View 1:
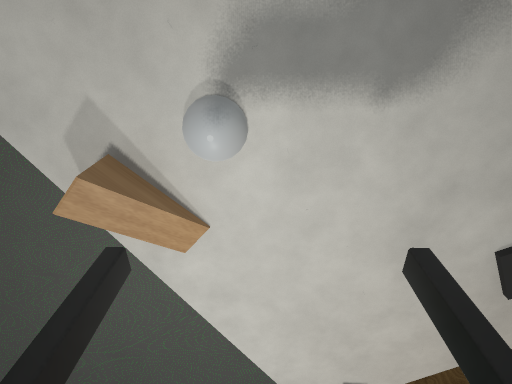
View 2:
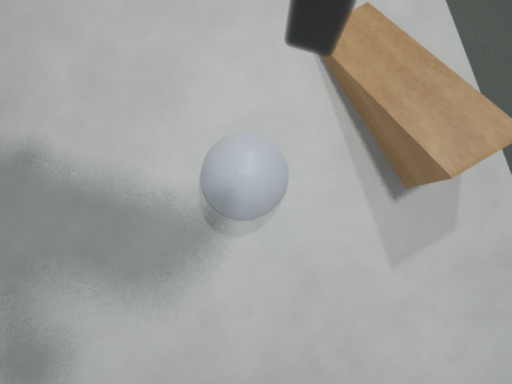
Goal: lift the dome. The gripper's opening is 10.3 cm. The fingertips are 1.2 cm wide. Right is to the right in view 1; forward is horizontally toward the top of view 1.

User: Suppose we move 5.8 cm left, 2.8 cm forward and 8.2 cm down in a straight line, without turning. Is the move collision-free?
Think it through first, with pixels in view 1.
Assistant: Path of the gripper's tip: (264, 257) to (167, 126)
Height above the table: 14.7 cm to 6.5 cm
Nothing is in the way.
Answer: Yes
